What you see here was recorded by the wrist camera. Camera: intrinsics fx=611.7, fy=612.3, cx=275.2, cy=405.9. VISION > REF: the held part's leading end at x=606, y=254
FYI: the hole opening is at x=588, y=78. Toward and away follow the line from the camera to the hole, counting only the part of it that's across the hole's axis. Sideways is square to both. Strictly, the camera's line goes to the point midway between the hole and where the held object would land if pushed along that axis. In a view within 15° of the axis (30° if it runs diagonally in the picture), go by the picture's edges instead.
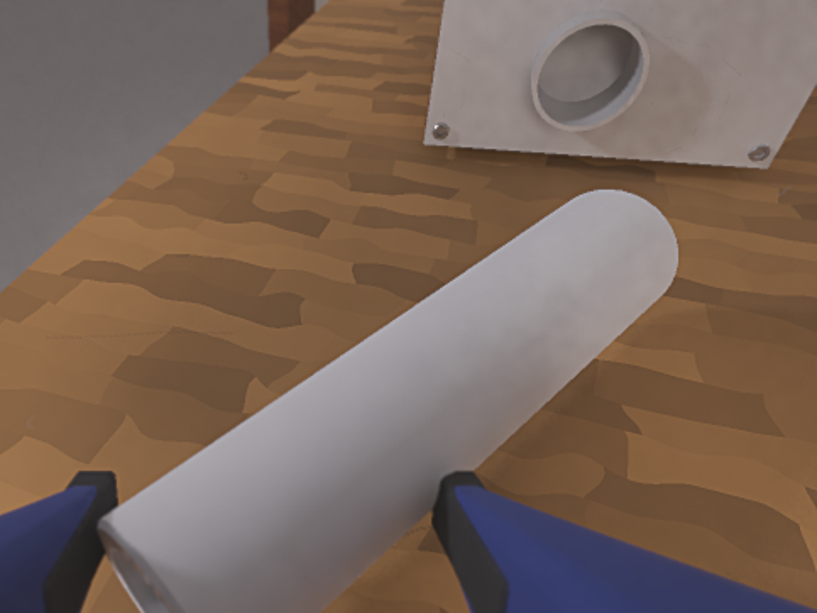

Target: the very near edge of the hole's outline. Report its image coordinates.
x=577, y=30
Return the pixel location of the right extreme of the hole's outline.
x=642, y=53
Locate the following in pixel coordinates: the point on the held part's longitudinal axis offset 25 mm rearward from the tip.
x=548, y=300
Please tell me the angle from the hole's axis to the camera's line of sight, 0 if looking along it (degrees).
21.2°
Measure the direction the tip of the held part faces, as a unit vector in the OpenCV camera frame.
[0.74, -0.51, 0.45]
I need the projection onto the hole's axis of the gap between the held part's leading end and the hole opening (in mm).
91 mm
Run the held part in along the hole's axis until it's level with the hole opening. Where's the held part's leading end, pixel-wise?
x=571, y=102
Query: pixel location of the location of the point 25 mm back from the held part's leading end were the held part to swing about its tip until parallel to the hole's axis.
x=621, y=322
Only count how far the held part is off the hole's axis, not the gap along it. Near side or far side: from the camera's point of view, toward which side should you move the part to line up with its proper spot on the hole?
Near side
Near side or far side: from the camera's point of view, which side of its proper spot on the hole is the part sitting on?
Far side
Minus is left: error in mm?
-6 mm
